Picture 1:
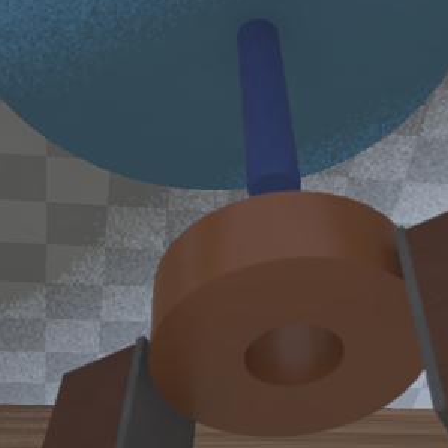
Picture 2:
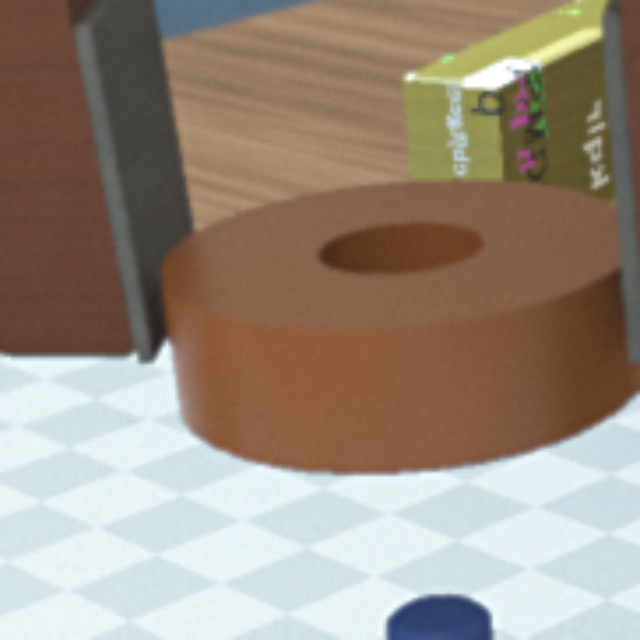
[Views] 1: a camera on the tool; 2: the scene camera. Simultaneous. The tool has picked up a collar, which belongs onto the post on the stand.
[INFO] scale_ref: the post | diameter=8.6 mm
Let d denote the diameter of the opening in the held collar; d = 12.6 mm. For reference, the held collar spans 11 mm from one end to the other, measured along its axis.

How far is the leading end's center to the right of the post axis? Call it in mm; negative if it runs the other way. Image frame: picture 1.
0.2
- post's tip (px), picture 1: [274, 190]
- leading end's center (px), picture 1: [286, 286]
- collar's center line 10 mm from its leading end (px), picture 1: [293, 348]
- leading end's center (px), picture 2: [413, 385]
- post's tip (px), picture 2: [437, 613]
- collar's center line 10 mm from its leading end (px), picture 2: [402, 261]
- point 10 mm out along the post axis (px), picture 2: [427, 498]
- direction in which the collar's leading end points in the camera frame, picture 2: [0.06, 0.92, 0.38]
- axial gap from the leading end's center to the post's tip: 19.5 mm
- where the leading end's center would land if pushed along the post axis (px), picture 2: [434, 613]
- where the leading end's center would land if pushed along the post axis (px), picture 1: [275, 189]
